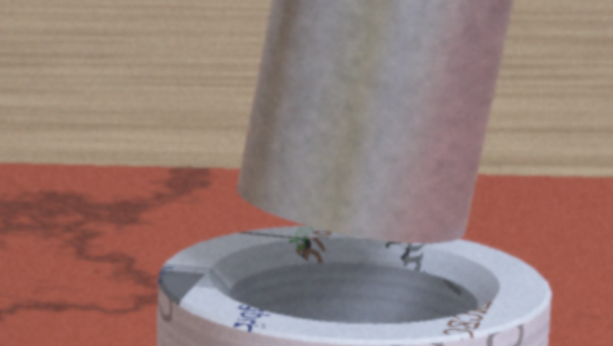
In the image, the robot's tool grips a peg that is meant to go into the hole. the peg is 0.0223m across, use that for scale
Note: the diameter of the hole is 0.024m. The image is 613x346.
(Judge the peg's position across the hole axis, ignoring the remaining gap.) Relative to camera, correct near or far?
Near

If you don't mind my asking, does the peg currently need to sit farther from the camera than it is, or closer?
closer

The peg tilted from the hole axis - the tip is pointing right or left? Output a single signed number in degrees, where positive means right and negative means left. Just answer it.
-8

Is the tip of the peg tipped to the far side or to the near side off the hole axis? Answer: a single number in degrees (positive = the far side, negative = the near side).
-3

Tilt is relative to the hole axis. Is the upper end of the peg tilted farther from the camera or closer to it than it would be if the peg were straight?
farther
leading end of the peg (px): x=351, y=209
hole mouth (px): x=354, y=278
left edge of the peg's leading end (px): x=237, y=188
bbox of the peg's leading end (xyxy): [237, 177, 465, 243]
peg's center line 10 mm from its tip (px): x=371, y=107
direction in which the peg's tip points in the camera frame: [-0.18, 0.94, 0.29]
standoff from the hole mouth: 6.5 mm
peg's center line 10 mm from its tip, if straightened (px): x=355, y=107
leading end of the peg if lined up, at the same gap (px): x=357, y=213
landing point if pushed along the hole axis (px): x=348, y=274
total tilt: 9°
